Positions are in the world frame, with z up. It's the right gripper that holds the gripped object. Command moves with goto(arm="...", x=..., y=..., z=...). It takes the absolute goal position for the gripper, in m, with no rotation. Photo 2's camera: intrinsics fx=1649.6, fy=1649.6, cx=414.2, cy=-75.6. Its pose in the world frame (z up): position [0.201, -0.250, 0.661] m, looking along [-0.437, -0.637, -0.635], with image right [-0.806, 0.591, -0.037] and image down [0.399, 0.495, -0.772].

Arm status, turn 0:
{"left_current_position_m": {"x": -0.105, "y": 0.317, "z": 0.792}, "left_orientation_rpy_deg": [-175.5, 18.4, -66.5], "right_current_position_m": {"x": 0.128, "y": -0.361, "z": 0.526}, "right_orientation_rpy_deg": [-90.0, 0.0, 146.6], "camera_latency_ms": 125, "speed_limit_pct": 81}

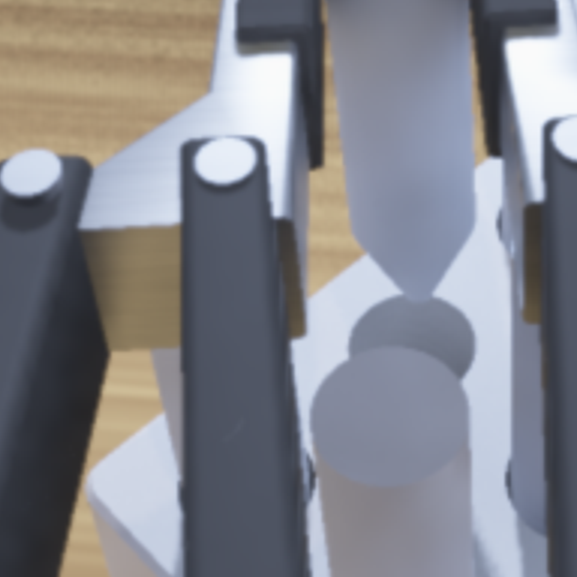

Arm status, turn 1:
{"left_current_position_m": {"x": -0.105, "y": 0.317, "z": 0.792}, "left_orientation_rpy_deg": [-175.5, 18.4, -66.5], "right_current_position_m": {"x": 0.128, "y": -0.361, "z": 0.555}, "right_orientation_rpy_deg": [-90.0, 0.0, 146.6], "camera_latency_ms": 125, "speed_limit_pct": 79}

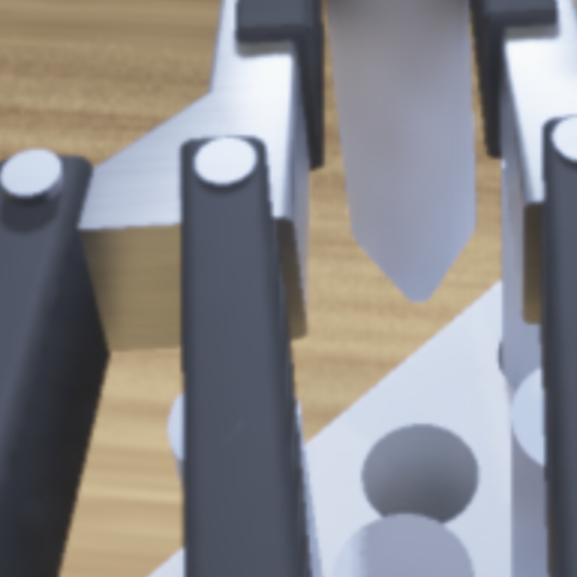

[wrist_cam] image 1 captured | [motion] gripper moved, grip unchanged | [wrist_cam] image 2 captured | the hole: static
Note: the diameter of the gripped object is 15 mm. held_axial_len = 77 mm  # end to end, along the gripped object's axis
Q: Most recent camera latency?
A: 125 ms
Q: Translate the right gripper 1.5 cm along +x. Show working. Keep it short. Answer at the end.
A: Now at {"x": 0.128, "y": -0.361, "z": 0.555}
Move by {"x": 0.015, "y": 0.000, "z": 0.000}
x: 0.128 + 0.015 = 0.143
y: -0.361 + 0.000 = -0.361
z: 0.555 + 0.000 = 0.555
Answer: goto(arm="right", x=0.143, y=-0.361, z=0.555)
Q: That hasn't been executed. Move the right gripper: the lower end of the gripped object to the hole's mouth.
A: goto(arm="right", x=0.129, y=-0.362, z=0.514)
